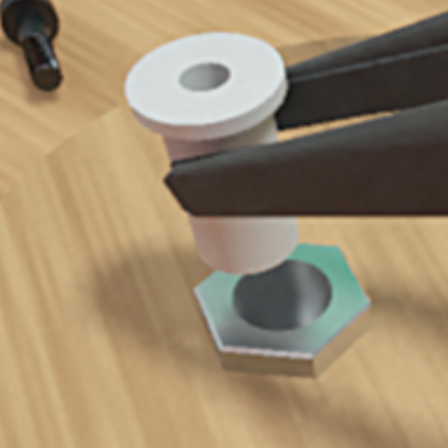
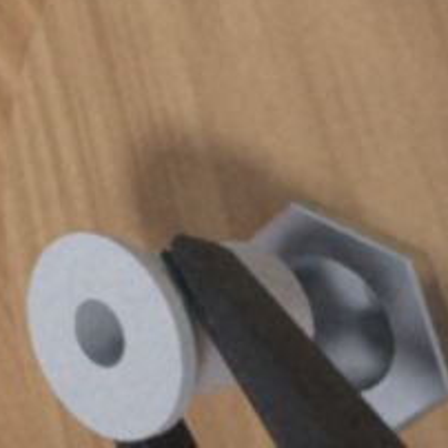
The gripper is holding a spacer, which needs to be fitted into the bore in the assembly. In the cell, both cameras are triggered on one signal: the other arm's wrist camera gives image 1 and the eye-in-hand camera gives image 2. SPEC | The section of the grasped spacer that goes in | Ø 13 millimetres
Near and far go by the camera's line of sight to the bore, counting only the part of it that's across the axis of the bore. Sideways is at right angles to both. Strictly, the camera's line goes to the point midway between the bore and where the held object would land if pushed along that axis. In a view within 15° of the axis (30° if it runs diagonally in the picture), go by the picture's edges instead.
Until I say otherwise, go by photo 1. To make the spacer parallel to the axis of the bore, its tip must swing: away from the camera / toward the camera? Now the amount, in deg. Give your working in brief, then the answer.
If it were straight, the spacer would be seen about 48° from end-on
It's seen about 51° from end-on
Its tail end leans 51 - 48 = 3° away from the camera, so its tip points toward the camera
Answer: 3° away

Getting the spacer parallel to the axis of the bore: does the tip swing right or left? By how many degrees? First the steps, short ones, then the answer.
Tip at [248, 239]
20 mm back along its center line: [212, 105]
If it were straight, that would be at [223, 108]
The difference has a component of 9.8 px left
At about 8.94 px/mm, that's 9.8 / 8.94 = 1.1 mm
Its tail end leans asin(1.1 / 20) = 3° that way, so its tip points right
Answer: 3° left

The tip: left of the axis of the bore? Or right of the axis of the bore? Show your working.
Tip at [248, 239], bore at [282, 294]
Gap along the axis ≈ 8.5 mm
Pushed straight in, it lands at [257, 286]
Its miss has a component of 23.3 px left
Scale that way ≈ 7.58 px/mm
Offset = 23.3 / 7.58 = 3.1 mm
Answer: Left

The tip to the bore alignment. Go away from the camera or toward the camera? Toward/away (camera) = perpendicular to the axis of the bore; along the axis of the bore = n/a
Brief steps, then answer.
Photo 1: tip at [248, 239], bore at [282, 294]
Photo 2: tip at [251, 307], bore at [326, 322]
Let g be the gap along the axis, d the offset away from photo 1's camera, and s the offset to the right in photo 1
s ≈ -3.1 mm
In photo 1 it looks 7.4 mm out along the axis: 0.71 g + 0.71 d + 0.01 s = 7.4
In photo 2 it looks 5.8 mm out along the axis: 0.51 g - 0.39 d - 0.76 s = 5.8
Solving: g = 8.4 mm, d = 2.1 mm
Answer: Toward
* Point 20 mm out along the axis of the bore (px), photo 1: [262, 176]
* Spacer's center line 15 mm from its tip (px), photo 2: [159, 323]
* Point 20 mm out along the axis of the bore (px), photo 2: [219, 358]
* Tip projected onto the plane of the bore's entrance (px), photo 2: [294, 295]
